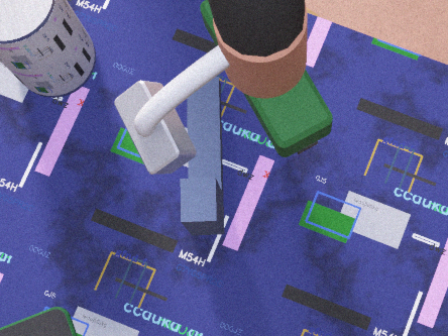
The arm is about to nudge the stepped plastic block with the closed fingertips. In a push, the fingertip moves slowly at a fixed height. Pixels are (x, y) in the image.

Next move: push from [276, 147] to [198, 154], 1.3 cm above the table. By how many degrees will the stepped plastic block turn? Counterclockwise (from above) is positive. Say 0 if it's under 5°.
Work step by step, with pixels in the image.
In the image, it goes mostly left.
The center of mass is at [204, 174].
The push's line passes above the center of mass.
Pushing left, above the center of mass, turns it counterclockwise.
Answer: 23
